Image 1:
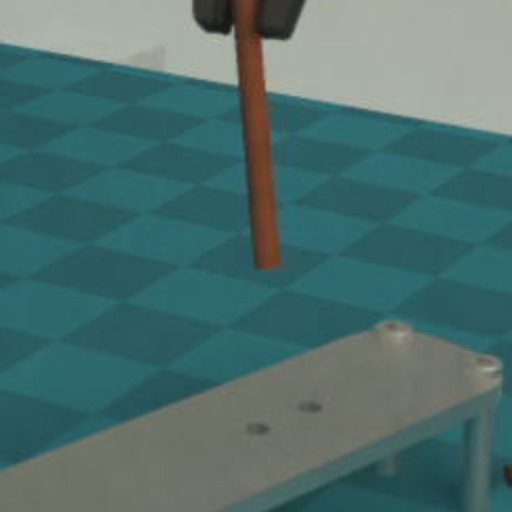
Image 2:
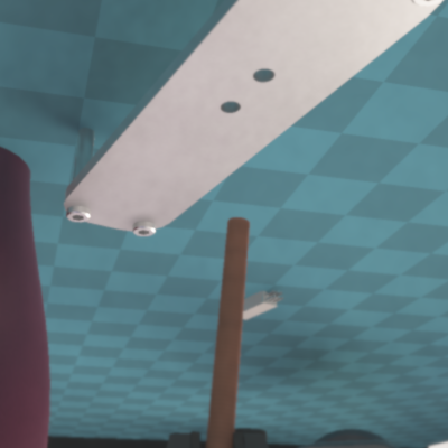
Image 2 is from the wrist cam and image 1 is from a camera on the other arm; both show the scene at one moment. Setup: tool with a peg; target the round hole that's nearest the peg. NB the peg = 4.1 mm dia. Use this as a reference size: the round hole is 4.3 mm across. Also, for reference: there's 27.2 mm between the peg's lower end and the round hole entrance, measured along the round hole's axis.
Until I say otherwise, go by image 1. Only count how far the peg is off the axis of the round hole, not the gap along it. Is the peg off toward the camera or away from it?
away
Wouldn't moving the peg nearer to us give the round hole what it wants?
Yes
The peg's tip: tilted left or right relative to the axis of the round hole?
Right
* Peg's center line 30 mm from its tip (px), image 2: (224, 392)
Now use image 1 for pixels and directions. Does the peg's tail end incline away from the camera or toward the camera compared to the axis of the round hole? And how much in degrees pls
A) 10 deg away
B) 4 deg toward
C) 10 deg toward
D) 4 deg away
D
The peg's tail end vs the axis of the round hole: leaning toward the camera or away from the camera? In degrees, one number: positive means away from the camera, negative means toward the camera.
4
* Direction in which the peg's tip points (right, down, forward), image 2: [0.13, -0.80, 0.59]
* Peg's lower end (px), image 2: (238, 222)
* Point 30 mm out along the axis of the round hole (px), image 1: (263, 252)
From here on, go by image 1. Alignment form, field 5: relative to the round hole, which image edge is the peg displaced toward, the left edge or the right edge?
Right edge
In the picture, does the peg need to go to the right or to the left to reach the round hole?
It needs to go to the left.
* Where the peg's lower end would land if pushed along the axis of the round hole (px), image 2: (232, 103)
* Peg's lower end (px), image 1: (266, 266)
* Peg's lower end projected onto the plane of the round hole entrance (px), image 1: (261, 425)
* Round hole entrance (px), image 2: (230, 107)
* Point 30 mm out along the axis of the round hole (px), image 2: (237, 240)
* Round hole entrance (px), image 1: (256, 428)
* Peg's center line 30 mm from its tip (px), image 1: (251, 77)
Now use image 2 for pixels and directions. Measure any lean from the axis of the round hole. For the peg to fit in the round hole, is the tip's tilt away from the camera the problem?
Yes
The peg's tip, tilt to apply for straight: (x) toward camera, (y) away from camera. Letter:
x
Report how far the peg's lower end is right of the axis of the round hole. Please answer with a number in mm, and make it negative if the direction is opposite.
0.4
